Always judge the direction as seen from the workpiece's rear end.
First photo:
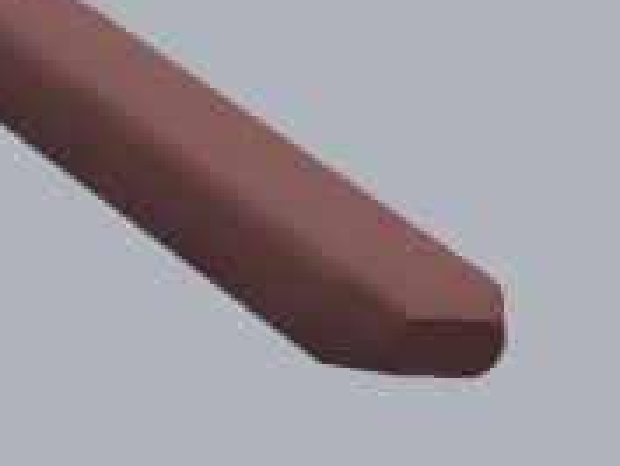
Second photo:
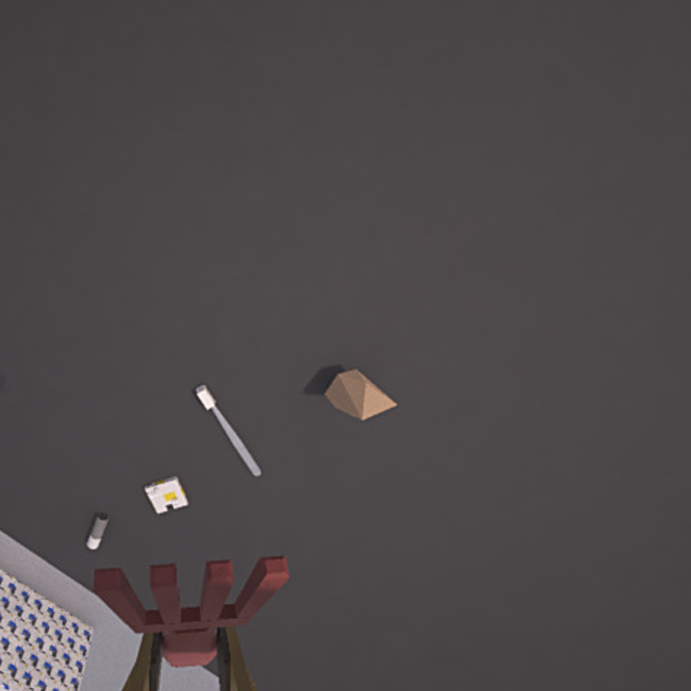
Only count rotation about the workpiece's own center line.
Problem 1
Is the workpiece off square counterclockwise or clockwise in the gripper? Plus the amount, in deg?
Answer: counterclockwise, 5 deg
